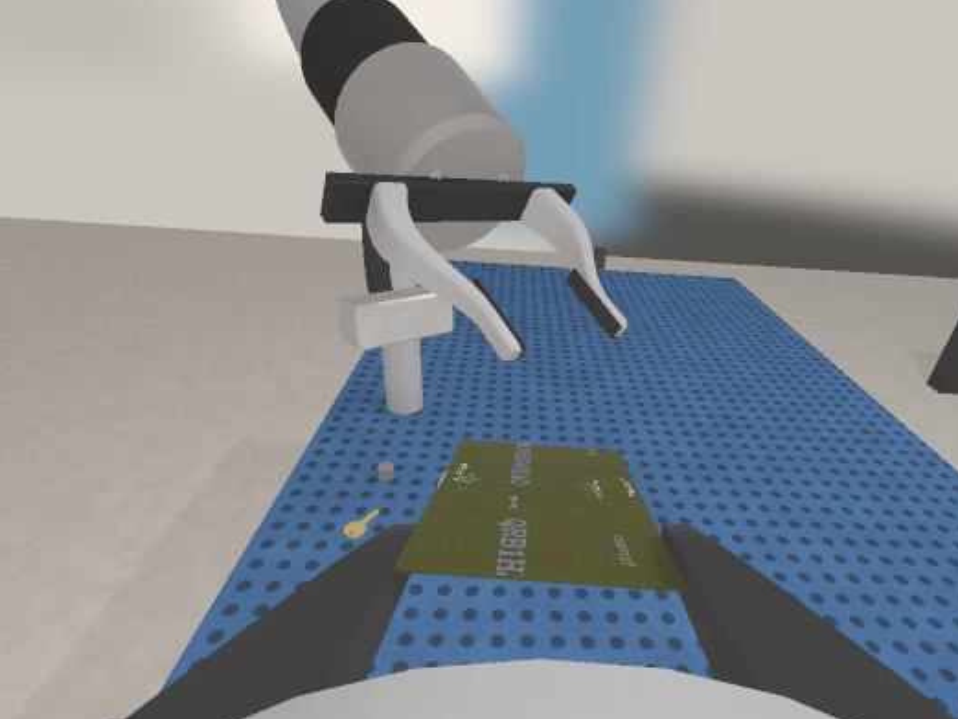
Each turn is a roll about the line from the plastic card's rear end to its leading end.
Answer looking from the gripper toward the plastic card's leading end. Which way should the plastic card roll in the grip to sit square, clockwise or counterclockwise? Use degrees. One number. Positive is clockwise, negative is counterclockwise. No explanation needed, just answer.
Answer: -4.4
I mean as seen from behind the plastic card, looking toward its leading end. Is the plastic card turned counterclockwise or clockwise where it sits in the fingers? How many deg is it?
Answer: clockwise, 4.4°
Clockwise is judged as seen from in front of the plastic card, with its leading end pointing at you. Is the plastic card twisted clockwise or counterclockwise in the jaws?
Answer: counterclockwise
